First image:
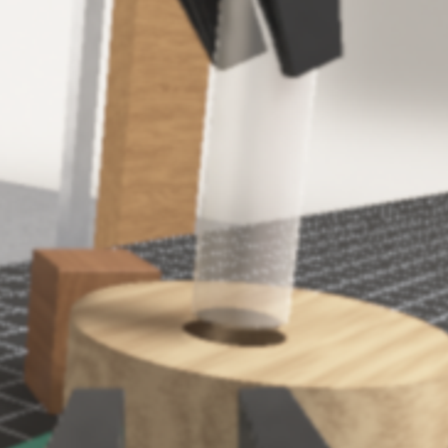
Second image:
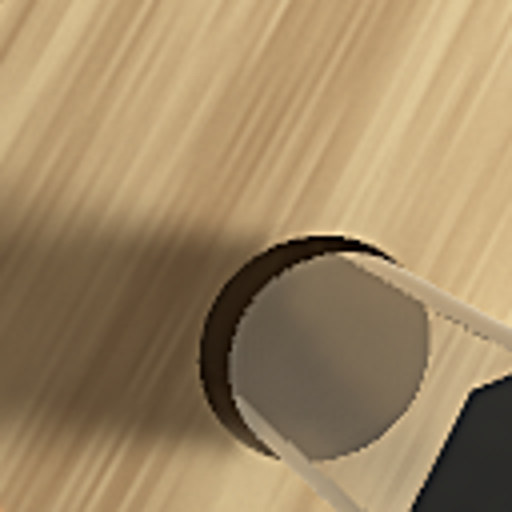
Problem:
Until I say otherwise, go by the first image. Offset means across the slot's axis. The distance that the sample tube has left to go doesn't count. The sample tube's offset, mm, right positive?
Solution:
1 mm
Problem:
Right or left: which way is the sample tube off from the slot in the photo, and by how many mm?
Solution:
Right, 1 mm
